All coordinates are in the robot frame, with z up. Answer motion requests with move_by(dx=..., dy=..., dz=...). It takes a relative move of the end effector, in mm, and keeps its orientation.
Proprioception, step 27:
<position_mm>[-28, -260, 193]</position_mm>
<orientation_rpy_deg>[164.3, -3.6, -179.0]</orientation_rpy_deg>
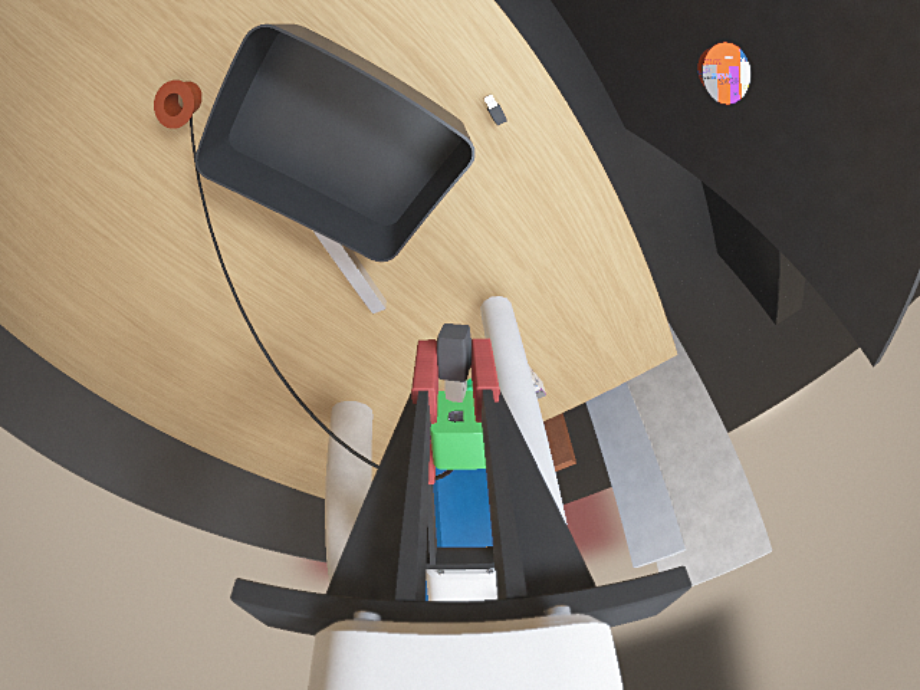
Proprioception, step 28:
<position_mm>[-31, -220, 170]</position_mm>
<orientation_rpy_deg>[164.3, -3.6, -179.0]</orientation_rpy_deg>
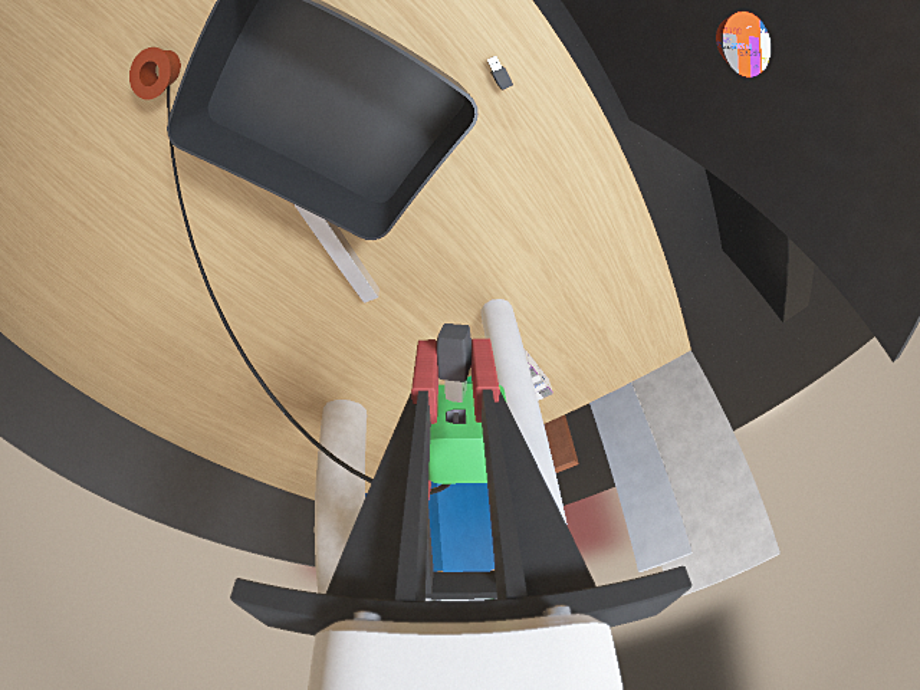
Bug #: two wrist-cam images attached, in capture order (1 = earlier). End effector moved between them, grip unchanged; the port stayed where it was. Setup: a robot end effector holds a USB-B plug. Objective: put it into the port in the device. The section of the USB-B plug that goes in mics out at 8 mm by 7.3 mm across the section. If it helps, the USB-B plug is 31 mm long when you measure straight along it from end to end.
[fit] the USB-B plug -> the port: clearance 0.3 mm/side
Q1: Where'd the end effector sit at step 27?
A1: [-28, -260, 193]
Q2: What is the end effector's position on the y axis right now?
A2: -220 mm
